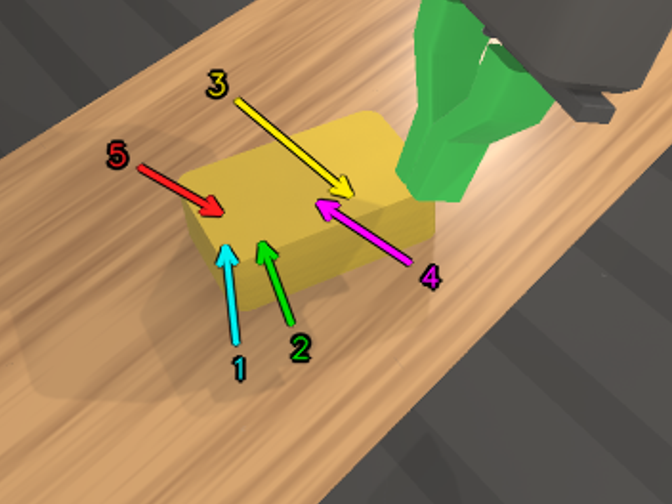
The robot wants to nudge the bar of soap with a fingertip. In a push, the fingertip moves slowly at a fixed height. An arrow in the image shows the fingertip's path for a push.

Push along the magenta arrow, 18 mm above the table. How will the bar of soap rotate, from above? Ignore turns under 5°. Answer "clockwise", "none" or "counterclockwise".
none
